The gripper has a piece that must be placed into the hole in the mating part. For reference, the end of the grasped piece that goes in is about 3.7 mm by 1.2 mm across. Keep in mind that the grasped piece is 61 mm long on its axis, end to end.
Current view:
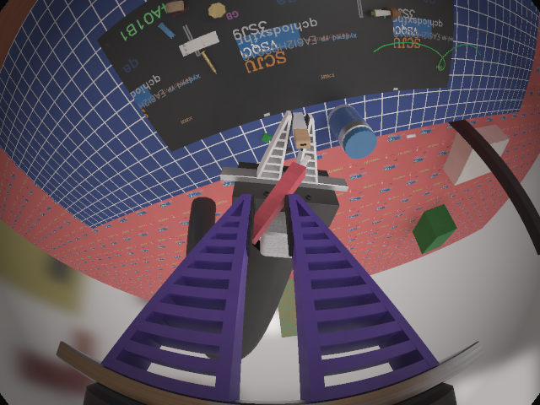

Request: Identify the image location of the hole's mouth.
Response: [303, 144]
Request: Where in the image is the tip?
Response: [308, 156]
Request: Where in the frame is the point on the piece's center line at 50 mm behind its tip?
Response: [261, 220]
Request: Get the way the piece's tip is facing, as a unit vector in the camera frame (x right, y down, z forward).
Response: [0.53, -0.71, 0.46]
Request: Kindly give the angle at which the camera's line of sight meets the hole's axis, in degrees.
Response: 38°
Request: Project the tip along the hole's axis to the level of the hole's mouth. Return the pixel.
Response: [305, 144]
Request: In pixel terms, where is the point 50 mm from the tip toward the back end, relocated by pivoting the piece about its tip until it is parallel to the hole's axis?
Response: [324, 231]
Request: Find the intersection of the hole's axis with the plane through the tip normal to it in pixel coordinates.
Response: [306, 156]
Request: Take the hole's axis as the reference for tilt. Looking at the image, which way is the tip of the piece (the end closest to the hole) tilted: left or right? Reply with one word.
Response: right
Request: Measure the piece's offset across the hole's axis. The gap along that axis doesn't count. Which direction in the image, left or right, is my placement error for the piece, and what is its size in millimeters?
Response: Right, 1.5 mm
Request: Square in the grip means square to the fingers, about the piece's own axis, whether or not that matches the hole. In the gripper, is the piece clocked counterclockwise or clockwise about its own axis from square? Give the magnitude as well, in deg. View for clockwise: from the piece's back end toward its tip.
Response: Unclear from this view: somewhere between 13° clockwise and 38° counterclockwise. A closer look or another angle would help.
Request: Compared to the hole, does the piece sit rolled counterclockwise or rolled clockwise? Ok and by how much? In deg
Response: Hard to tell from this view: probably between 47° clockwise and 4° counterclockwise. I'd look again from closer, or from another side.
